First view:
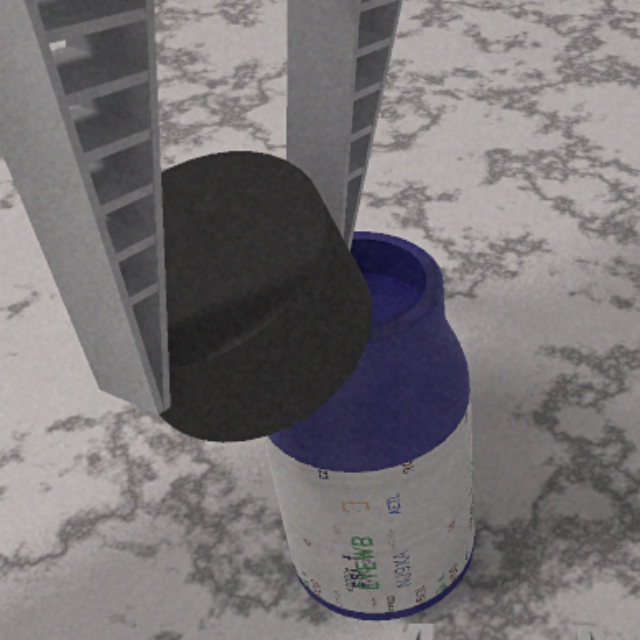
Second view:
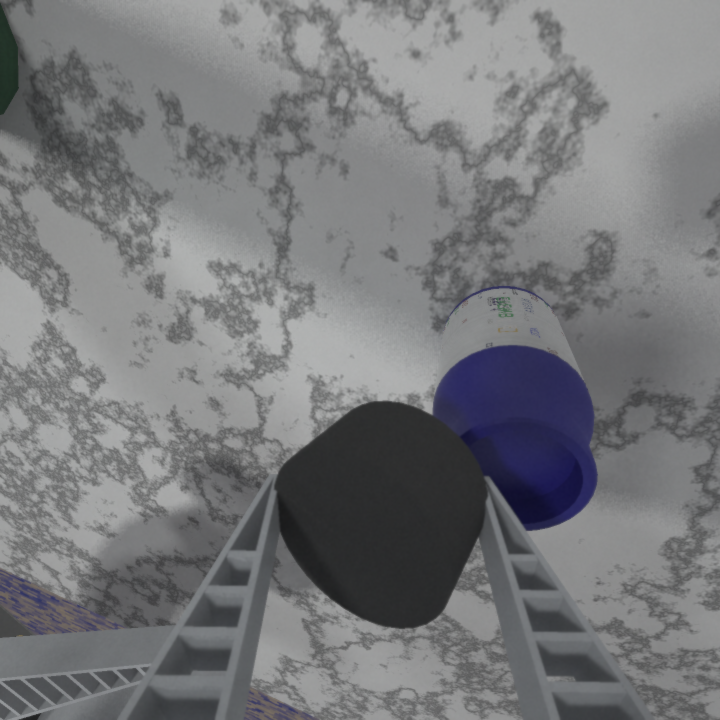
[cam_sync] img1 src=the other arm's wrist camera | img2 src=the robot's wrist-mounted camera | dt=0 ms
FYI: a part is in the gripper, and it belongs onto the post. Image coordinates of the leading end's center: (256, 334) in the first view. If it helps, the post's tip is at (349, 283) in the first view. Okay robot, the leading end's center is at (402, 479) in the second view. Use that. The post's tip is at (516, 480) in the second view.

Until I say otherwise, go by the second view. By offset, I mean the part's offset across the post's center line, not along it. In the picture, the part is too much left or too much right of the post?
Too much left
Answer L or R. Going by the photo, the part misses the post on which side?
L
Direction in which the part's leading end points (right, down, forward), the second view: [0.51, -0.33, 0.79]
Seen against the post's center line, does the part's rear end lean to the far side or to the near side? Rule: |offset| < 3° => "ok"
Near side
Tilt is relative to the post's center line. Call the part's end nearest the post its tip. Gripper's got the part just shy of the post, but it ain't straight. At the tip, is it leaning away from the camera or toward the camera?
Away
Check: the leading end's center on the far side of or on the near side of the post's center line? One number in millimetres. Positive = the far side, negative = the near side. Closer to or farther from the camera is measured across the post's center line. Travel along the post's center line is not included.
-4
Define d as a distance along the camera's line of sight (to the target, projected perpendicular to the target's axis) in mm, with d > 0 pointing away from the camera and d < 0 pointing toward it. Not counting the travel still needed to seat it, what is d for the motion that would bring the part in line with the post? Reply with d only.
4
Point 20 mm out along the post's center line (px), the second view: (523, 534)
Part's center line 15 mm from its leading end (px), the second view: (377, 510)
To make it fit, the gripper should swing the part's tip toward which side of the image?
Left
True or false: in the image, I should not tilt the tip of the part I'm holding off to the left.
False
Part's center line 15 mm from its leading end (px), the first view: (224, 292)
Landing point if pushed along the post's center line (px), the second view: (406, 459)
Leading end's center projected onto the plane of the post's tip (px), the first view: (263, 367)
